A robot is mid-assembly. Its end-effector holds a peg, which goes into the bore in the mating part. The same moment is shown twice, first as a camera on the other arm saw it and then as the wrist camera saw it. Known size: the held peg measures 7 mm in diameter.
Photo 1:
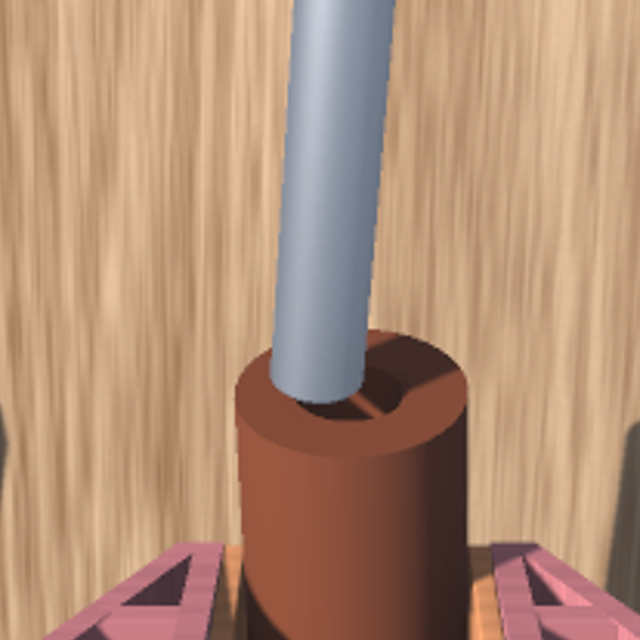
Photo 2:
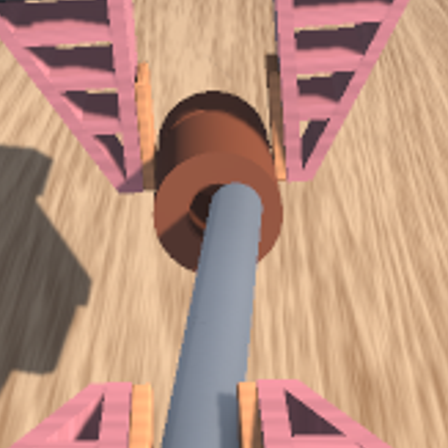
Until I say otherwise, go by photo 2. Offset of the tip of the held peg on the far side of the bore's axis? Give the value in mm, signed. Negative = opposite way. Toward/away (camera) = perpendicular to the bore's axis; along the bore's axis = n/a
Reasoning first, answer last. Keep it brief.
Photo 2: tip at [236, 206], bore at [218, 214]
Photo 1: tip at [316, 380], bore at [351, 388]
Let g be the gap along the axis, d the offset away from photo 2's camera, and s the offset to the right in photo 2
s ≈ 2.6 mm
In photo 2 it looks -0.9 mm out along the axis: 0.36 g + 0.93 d - 0.02 s = -0.9
In photo 1 it looks 0.7 mm out along the axis: 0.85 g + 0.53 d = 0.7
Solving: g = 1.8 mm, d = -1.6 mm
Answer: -1.6

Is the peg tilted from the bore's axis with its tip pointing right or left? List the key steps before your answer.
Tip at [236, 206]
50 mm back along its center line: [208, 394]
If it were straight, that would be at [257, 393]
The difference has a component of 49.5 px left
At about 10.34 px/mm, that's 49.5 / 10.34 = 4.8 mm
Its tail end leans asin(4.8 / 50) = 6° that way, so its tip points right
Answer: Right

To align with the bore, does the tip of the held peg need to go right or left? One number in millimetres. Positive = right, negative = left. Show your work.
Tip at [236, 206], bore at [218, 214]
Gap along the axis ≈ 1.7 mm
Pushed straight in, it lands at [235, 202]
Its miss has a component of 18.9 px right
Scale that way ≈ 7.28 px/mm
Offset = 18.9 / 7.28 = 2.6 mm
Answer: -2.6
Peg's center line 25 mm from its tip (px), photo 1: [339, 66]
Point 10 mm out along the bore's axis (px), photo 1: [348, 270]
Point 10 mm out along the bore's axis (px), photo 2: [220, 242]
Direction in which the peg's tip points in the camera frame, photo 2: [0.08, -0.14, 0.99]
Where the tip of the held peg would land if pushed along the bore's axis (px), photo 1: [317, 400]

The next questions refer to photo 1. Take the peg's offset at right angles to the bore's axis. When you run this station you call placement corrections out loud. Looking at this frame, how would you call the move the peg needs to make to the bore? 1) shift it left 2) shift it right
2

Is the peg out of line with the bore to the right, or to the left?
left
